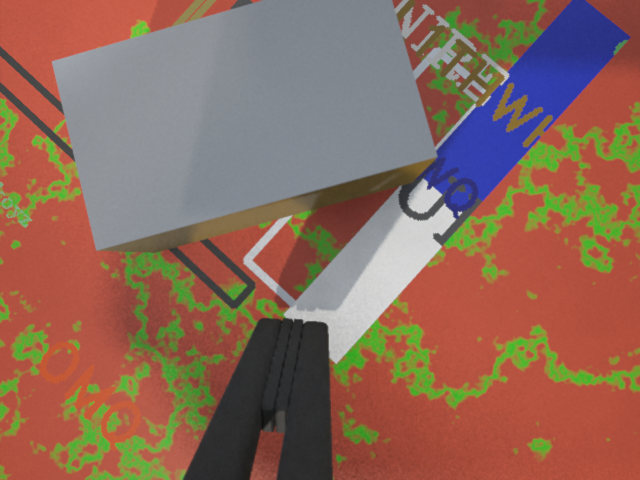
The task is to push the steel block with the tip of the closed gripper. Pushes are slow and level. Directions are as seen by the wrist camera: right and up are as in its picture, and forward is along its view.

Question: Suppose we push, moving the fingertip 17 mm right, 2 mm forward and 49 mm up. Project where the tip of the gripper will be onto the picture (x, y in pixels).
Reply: (359, 137)

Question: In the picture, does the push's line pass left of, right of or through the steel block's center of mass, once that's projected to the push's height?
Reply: Right of it

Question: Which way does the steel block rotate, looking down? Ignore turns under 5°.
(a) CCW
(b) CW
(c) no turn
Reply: a
